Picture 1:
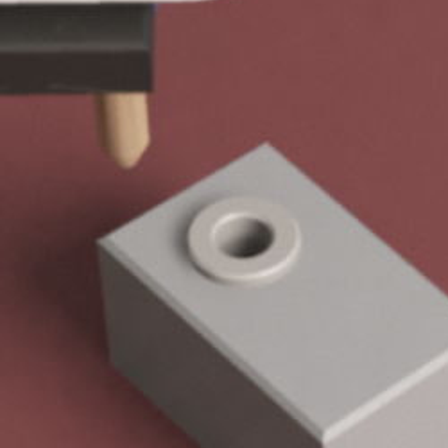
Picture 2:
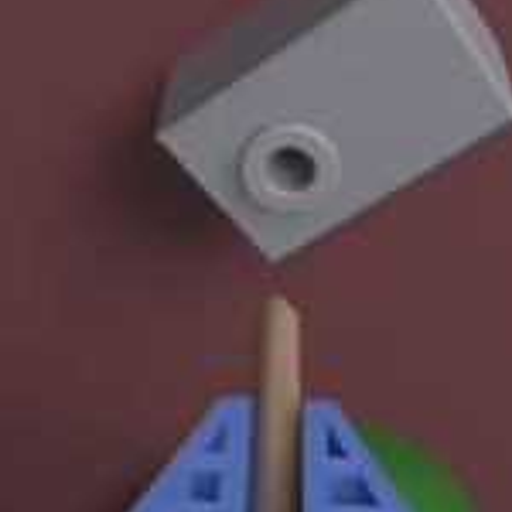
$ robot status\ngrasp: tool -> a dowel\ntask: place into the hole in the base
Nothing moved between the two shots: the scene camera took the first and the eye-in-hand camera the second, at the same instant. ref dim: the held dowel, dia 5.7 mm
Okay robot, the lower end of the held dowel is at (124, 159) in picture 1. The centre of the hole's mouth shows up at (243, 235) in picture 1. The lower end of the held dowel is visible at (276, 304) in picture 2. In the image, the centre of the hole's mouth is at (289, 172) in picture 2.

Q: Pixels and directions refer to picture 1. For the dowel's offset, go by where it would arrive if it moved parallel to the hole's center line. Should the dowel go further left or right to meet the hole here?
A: right
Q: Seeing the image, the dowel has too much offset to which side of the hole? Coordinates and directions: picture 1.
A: The left
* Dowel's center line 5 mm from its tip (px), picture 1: (121, 129)
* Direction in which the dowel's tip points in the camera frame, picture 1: [-0.11, 0.63, 0.77]
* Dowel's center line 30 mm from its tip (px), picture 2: (274, 473)
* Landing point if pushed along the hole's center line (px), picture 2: (279, 251)
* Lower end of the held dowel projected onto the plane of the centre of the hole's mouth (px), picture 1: (131, 231)
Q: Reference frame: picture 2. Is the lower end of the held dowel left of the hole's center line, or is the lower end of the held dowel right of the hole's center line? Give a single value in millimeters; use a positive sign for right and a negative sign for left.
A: -1
